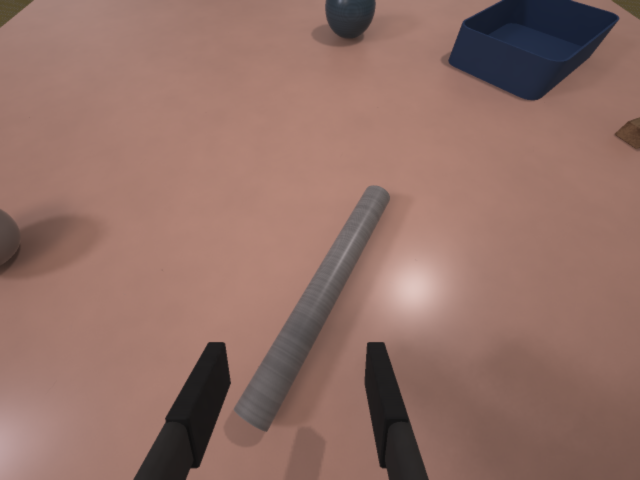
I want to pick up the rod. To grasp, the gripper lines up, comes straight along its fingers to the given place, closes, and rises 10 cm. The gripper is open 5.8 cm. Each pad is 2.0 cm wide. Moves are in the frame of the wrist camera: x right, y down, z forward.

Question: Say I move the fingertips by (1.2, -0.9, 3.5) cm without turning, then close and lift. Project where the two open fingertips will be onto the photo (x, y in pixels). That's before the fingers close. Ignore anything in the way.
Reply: (270, 319) and (376, 319)

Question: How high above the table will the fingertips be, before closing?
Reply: 3.4 cm

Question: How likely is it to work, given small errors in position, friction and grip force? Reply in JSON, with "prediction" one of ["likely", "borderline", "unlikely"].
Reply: {"prediction": "unlikely"}
